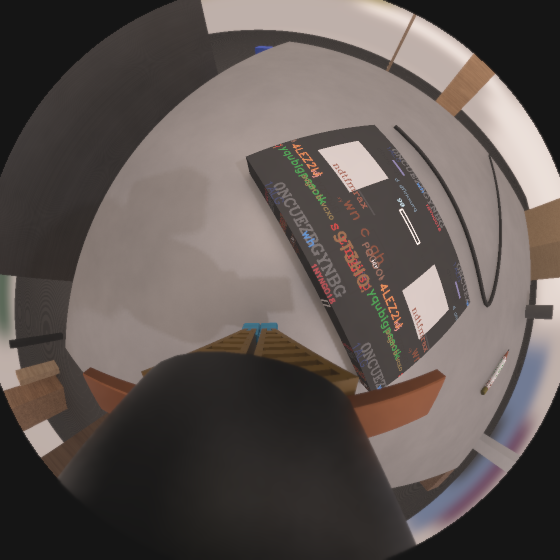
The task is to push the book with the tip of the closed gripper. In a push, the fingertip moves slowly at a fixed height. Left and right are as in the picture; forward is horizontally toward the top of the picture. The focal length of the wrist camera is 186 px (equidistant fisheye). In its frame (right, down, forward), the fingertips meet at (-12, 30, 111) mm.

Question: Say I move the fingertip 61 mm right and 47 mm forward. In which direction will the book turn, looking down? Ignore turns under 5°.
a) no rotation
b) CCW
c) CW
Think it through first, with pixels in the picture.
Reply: The push goes from (260, 329) to (355, 254).
In the picture, it goes mostly right.
The center of mass is at (384, 235).
The push's line passes through the center of mass.
Pushing right, through the center of mass, slides it with almost no turn.
Answer: a

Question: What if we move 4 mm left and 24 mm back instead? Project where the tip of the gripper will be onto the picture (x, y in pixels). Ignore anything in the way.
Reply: (255, 365)
